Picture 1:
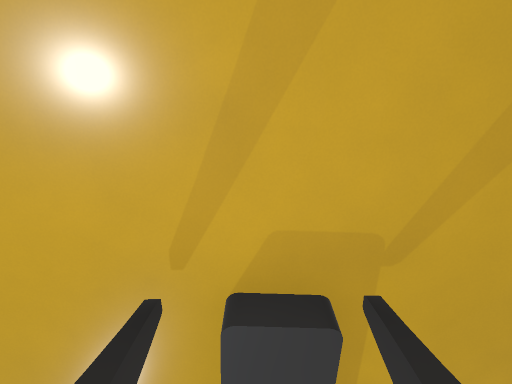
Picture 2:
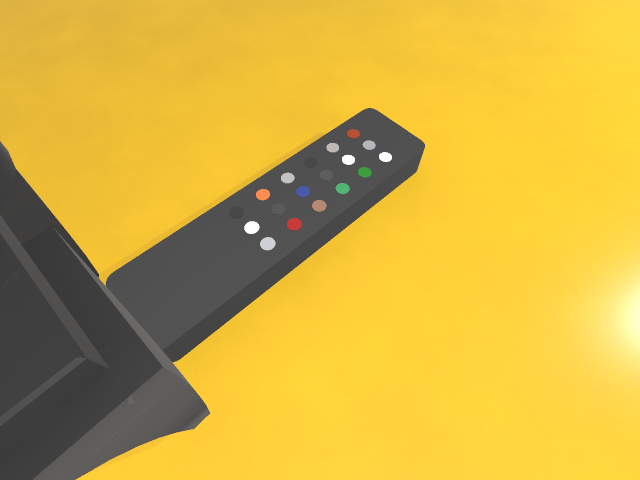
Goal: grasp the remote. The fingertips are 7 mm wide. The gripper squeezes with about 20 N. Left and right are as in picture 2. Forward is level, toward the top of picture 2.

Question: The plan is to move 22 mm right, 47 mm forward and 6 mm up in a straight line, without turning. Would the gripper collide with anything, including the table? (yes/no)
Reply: no
